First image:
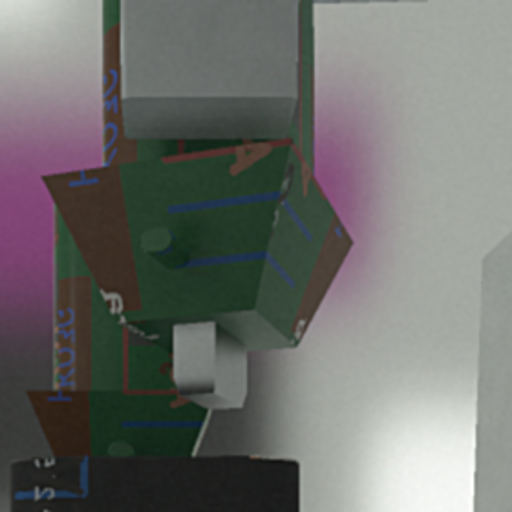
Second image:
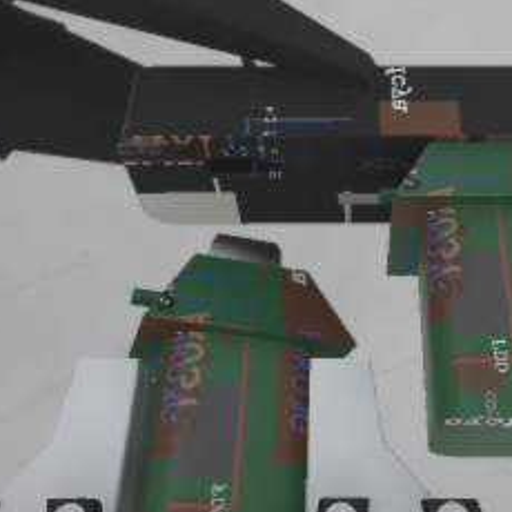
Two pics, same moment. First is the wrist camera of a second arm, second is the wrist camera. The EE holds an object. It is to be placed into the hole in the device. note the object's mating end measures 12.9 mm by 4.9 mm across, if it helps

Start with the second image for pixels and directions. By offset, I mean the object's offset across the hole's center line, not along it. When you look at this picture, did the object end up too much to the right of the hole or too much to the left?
right
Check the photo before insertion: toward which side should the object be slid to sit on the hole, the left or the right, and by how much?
The left, 1 mm
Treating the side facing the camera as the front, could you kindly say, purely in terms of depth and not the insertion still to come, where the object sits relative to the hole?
Behind it
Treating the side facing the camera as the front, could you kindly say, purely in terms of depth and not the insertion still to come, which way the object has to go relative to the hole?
Toward the front
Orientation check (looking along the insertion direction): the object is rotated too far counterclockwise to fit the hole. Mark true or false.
False
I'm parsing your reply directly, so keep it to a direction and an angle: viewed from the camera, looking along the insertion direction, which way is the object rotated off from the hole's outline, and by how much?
clockwise 20°
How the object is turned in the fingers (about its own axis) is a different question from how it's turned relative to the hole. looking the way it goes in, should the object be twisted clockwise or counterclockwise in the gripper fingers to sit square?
counterclockwise
